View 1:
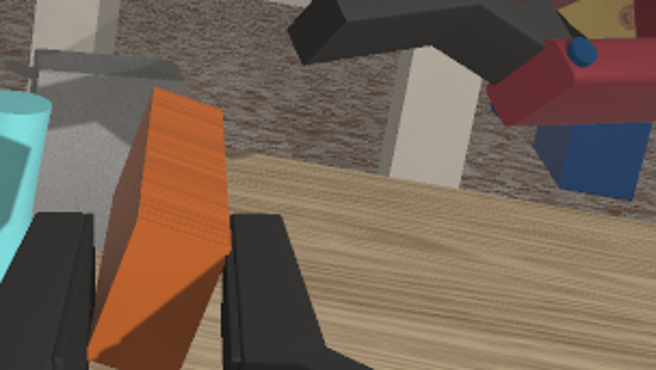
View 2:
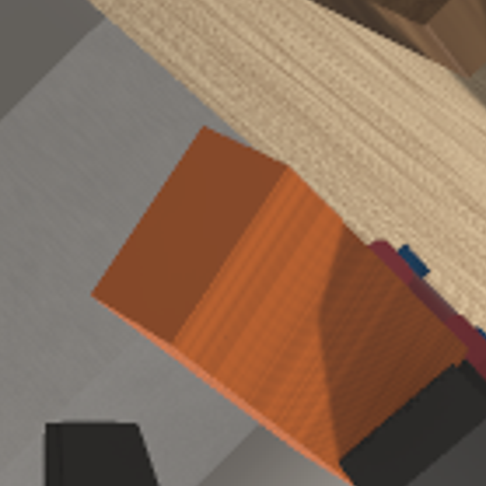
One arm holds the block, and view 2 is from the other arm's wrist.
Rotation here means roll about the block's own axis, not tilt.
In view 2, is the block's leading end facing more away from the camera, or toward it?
Toward
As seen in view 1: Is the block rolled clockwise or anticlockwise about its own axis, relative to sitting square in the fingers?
Clockwise
